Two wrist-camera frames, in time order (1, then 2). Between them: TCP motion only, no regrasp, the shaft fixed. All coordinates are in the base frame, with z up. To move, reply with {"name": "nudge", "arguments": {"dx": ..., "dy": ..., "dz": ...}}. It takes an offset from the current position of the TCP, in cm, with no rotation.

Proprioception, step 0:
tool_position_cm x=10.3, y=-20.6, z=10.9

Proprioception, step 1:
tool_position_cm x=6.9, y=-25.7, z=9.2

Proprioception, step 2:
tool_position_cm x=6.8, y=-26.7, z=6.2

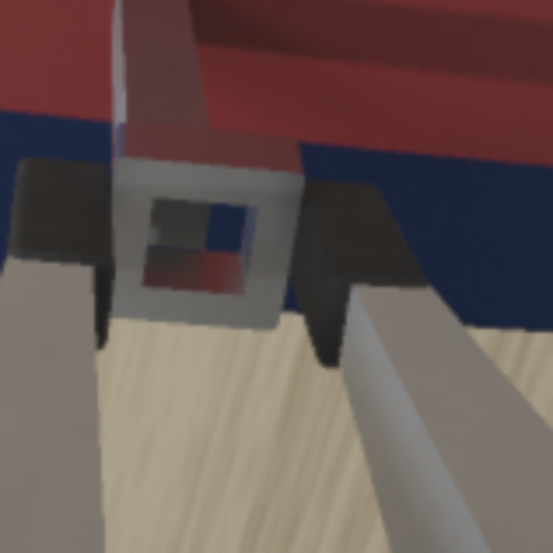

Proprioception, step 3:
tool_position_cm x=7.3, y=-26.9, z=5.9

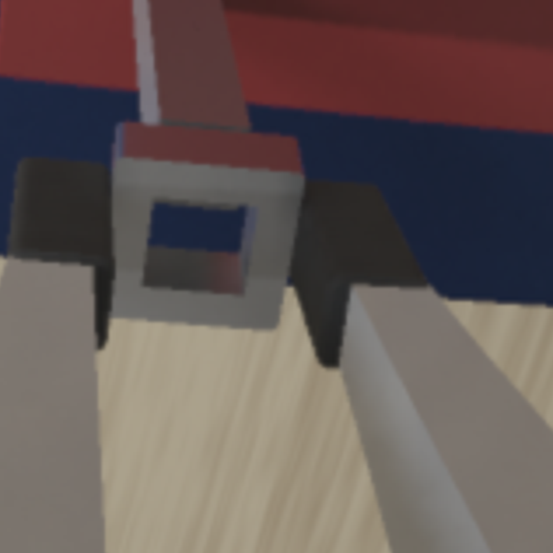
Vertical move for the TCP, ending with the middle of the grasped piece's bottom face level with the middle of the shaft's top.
{"name": "nudge", "arguments": {"dx": 0.0, "dy": 0.0, "dz": -0.1}}

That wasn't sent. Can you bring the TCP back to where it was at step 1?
{"name": "nudge", "arguments": {"dx": -0.4, "dy": 1.2, "dz": 3.3}}
